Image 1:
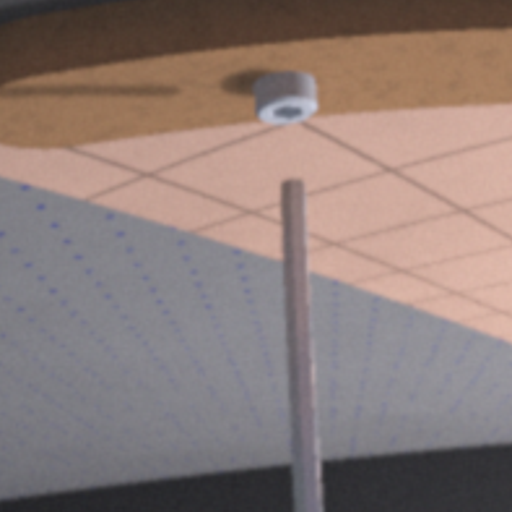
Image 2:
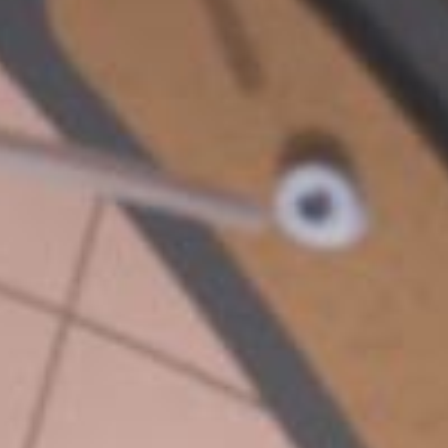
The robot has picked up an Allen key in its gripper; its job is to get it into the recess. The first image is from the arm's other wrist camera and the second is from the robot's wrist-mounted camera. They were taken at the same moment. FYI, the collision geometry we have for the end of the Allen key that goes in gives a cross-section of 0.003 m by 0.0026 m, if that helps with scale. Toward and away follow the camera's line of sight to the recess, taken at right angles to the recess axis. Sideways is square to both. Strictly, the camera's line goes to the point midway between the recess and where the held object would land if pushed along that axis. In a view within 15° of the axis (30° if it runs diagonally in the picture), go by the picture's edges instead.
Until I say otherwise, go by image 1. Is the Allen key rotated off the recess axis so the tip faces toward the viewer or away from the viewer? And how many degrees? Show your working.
If it were straight, the Allen key would be seen about 69° from end-on
It's seen about 67° from end-on
Its back end leans 69 - 67 = 2° toward the viewer, so its tip points away from the viewer
So: Away, 2°
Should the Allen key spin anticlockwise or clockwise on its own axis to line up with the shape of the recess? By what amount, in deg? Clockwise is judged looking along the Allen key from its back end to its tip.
Hard to tell from this view: somewhere between 13° clockwise and 18° anticlockwise. A closer look or another angle would help.
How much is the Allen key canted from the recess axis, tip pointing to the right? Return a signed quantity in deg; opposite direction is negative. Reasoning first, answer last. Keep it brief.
Tip at (292, 182)
30 mm back along its center line: (304, 443)
If it were straight, that would be at (316, 444)
The difference has a component of 11.4 px to the left
At about 9.35 px/mm, that's 11.4 / 9.35 = 1.2 mm
Its back end leans asin(1.2 / 30) = 2° that way, so its tip points to the right
So: 2
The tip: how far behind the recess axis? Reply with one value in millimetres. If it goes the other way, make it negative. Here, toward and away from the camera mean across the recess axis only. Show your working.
Image 1: tip at (292, 182), recess at (286, 113)
Image 2: tip at (252, 215), recess at (313, 203)
Let g be the gap along the axis, d the offset away from image 1's camera, and s the offset to the right in image 1
s ≈ 0.1 mm
In image 1 it looks 8.0 mm out along the axis: 0.91 g + 0.41 d = 8.0
In image 2 it looks 2.1 mm across the axis (down is positive): 0.74 d + 0.67 s = 2.1
Solving: g = 7.6 mm, d = 2.7 mm
So: 2.7
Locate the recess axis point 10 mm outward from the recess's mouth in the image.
(292, 194)
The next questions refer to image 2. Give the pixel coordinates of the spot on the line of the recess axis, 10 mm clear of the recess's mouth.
(264, 192)
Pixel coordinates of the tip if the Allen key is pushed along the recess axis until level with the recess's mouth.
(290, 221)
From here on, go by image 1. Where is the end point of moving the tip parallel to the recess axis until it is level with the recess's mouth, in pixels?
(288, 122)
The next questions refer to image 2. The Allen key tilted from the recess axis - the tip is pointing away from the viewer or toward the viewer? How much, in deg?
0°
